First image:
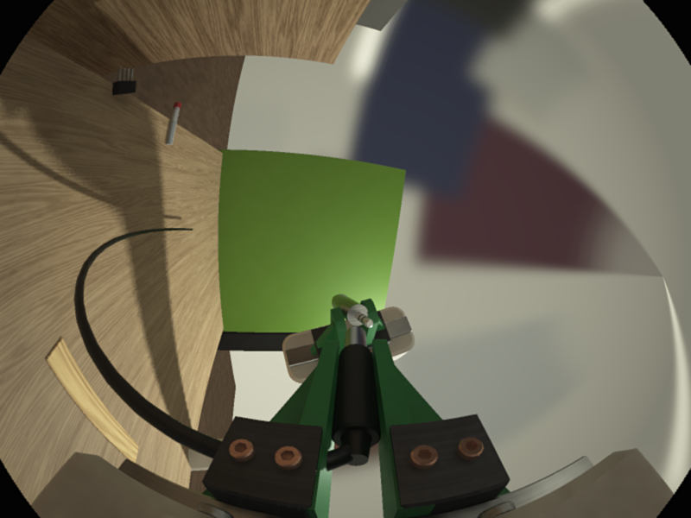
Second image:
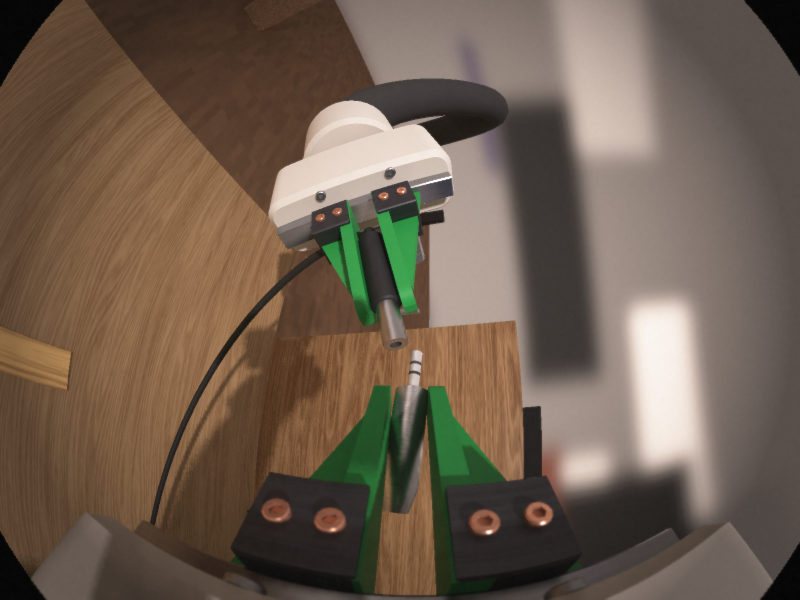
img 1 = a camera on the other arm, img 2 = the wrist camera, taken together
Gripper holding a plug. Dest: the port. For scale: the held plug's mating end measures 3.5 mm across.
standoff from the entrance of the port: 3 mm
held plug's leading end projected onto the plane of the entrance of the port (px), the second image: (414, 344)
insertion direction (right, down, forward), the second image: [-0.22, -0.81, 0.55]

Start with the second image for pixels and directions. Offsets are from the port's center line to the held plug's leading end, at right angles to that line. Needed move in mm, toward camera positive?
3 mm

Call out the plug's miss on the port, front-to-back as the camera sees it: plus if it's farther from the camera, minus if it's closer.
+3 mm
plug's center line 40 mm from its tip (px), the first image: (341, 303)

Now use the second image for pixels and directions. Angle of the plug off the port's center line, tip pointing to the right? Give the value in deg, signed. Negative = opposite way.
20

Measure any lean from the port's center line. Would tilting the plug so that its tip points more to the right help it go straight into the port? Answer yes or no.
no

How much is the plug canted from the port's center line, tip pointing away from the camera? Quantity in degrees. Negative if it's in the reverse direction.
8

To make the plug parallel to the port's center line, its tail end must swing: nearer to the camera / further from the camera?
further
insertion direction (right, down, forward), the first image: [-0.02, 0.23, -0.97]
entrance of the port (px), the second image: (396, 344)
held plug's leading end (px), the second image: (417, 351)
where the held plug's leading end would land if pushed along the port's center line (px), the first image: (370, 327)
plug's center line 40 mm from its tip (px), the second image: (400, 478)
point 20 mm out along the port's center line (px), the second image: (410, 404)
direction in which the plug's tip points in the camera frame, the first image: [0.30, 0.06, -0.95]
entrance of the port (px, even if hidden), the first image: (355, 335)
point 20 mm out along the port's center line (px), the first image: (355, 314)
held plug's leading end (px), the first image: (369, 323)

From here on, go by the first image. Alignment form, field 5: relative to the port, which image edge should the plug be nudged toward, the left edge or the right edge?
Left edge

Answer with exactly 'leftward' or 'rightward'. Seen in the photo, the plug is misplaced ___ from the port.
rightward
